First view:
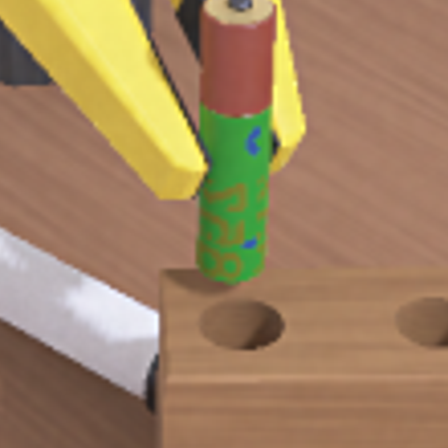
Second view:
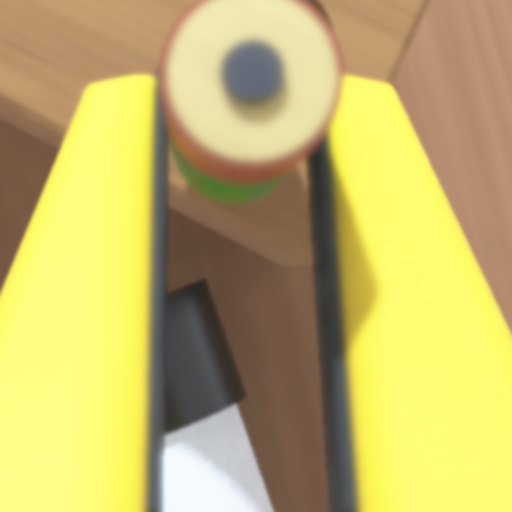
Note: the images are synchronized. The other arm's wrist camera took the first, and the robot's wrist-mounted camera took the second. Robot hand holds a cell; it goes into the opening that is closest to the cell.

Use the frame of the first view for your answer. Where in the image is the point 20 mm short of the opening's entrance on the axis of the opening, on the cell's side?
[245, 212]

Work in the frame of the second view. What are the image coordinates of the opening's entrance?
[263, 44]

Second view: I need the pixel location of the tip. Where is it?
[232, 139]

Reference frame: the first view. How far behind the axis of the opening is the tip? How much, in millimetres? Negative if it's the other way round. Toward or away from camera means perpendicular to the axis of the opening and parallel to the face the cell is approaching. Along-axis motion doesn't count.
9.0

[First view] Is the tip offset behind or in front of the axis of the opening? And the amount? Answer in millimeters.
9.0 mm behind

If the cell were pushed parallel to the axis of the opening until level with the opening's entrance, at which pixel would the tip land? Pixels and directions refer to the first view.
[229, 288]

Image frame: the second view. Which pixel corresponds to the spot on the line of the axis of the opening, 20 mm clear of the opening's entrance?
[275, 6]

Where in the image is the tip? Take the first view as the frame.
[230, 264]

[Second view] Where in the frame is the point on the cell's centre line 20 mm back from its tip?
[239, 116]

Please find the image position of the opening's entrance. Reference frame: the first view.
[241, 324]

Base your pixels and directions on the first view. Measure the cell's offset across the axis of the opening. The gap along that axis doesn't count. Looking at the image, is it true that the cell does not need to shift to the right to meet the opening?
No

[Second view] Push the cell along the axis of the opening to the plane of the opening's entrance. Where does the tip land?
[231, 143]

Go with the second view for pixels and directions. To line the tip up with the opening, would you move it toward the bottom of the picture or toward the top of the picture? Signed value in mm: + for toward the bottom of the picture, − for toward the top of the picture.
-8.7

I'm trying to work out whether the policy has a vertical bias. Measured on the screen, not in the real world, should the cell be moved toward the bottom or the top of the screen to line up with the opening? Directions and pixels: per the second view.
Top
